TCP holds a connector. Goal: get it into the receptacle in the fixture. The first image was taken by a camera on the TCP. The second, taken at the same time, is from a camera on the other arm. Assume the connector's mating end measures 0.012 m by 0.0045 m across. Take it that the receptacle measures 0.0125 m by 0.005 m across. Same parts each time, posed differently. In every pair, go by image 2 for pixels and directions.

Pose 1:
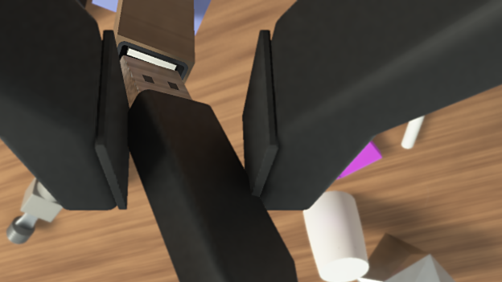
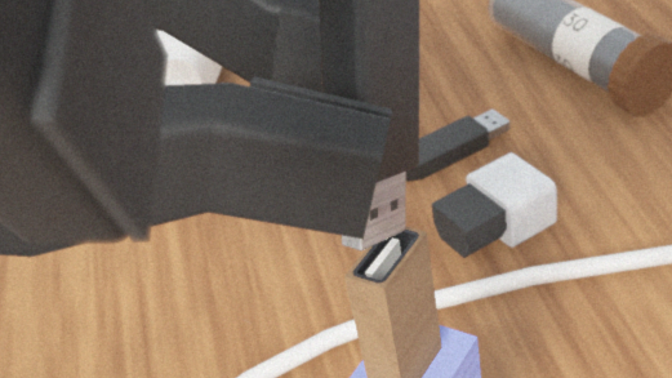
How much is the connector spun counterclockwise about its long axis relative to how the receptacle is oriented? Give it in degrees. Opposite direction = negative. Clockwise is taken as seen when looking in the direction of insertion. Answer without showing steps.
-8
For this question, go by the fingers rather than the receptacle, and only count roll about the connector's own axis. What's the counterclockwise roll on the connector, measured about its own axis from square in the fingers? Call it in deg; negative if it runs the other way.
-32
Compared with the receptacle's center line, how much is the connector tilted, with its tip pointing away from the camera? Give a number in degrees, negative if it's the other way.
-18
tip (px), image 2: [374, 237]
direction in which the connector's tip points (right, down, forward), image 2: [-0.01, 0.90, 0.43]

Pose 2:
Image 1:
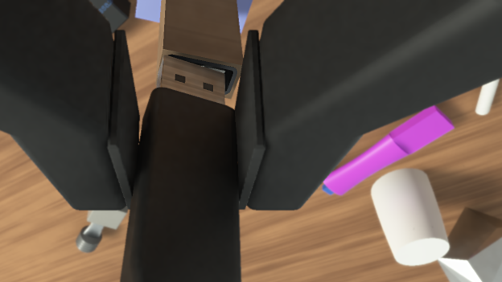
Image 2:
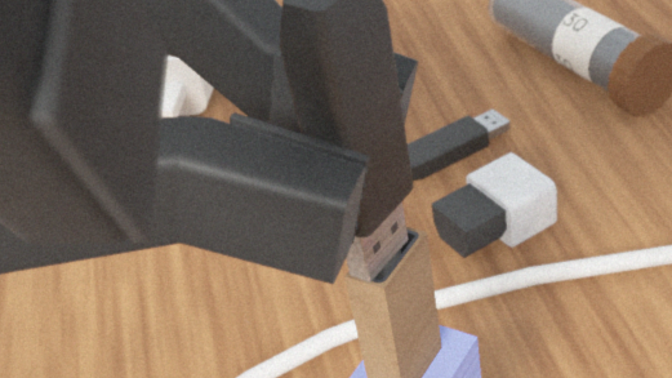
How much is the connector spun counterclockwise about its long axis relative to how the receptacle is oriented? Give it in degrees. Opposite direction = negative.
-5
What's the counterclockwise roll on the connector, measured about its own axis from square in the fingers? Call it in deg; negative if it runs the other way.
-18
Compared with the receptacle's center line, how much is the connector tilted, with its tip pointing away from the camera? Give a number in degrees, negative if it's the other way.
+2
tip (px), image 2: [379, 257]
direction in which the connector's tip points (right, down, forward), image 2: [0.11, 0.69, 0.72]
